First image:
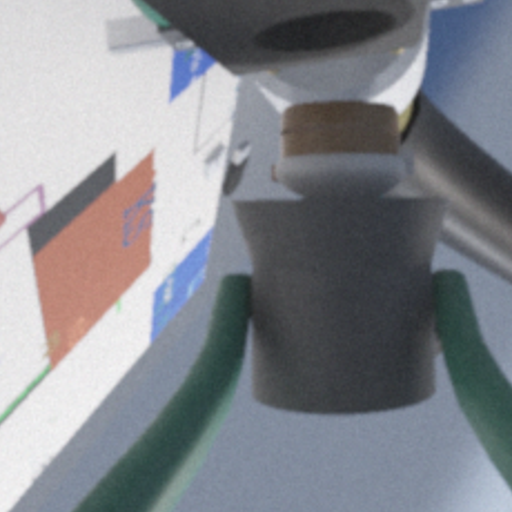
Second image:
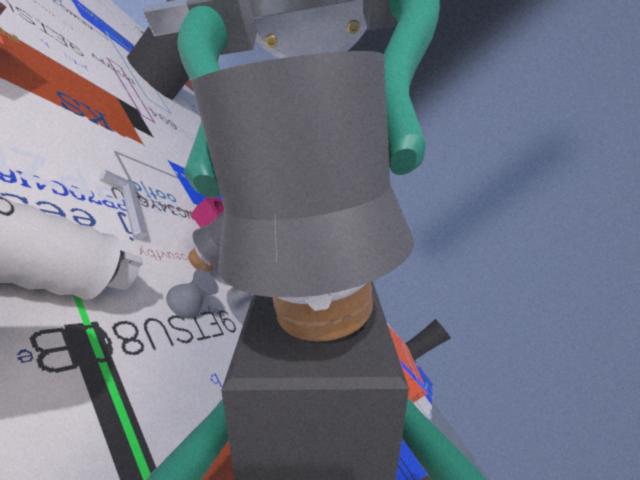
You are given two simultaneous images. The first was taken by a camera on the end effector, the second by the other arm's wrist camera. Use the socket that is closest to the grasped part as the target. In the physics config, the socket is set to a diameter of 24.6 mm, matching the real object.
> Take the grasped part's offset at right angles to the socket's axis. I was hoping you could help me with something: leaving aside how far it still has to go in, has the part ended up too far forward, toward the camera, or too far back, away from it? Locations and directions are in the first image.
back

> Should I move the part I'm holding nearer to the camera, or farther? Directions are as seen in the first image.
I should move it nearer.

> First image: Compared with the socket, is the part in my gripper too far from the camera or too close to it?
It's too far from the camera.

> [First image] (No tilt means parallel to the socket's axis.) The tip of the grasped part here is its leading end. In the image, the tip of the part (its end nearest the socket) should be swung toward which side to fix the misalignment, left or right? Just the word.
left

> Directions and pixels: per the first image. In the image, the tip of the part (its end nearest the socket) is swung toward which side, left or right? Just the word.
right

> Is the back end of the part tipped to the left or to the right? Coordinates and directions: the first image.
left
